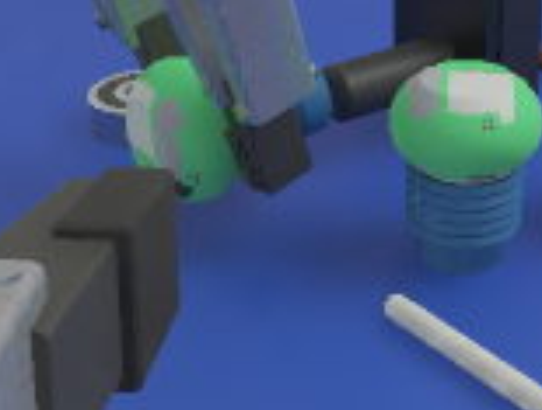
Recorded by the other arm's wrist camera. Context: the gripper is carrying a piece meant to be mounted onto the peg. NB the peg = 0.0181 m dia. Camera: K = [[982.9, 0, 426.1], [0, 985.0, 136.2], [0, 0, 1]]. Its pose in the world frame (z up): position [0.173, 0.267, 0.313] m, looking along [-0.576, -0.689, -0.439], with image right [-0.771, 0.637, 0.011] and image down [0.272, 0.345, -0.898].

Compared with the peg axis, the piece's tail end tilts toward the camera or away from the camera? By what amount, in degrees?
0°
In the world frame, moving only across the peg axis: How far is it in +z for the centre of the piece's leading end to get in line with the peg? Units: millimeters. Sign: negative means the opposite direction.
-4.4
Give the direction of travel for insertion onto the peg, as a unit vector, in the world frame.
[-1.00, 0.00, 0.00]
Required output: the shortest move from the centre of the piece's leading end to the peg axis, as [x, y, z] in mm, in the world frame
[0.0, -3.5, -4.4]
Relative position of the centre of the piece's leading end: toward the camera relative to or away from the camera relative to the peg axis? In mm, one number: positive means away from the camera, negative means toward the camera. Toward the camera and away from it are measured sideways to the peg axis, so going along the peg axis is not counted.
-5.1
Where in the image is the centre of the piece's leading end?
(309, 93)
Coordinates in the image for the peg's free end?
(329, 95)
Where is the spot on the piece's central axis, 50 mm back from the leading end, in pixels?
(150, 140)
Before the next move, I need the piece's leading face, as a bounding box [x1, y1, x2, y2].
[288, 55, 332, 131]
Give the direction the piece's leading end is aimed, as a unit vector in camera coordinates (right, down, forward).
[0.77, -0.27, 0.58]
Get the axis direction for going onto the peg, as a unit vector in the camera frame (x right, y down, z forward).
[0.77, -0.27, 0.58]
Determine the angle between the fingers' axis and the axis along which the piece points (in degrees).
73°
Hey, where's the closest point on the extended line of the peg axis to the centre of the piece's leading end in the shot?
(303, 103)
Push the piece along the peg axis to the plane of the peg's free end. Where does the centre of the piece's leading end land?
(335, 86)
